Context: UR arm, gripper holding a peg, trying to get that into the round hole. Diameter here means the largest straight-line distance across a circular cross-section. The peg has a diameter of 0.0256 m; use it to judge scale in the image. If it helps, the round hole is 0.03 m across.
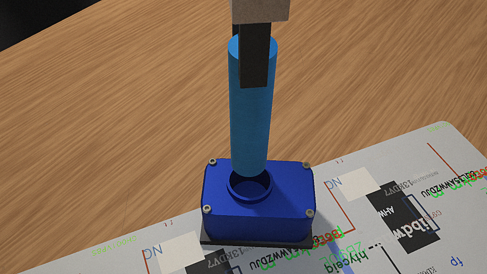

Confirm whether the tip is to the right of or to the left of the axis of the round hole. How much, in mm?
1.3 mm left
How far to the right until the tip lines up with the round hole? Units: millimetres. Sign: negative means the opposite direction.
1.3
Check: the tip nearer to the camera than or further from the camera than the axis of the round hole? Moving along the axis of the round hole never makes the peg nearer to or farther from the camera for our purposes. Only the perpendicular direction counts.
further
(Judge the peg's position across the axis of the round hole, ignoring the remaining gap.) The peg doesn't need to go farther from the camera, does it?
No, it doesn't.
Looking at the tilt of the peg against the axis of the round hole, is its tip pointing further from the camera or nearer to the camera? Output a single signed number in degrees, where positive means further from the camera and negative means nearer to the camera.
1.0
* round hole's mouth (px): (249, 180)
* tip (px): (248, 162)
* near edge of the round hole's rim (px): (249, 197)
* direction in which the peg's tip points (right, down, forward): [-0.01, 0.62, 0.79]
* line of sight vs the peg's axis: 35.0°
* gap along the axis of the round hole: 11.9 mm
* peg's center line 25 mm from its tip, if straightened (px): (249, 140)
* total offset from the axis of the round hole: 7.6 mm
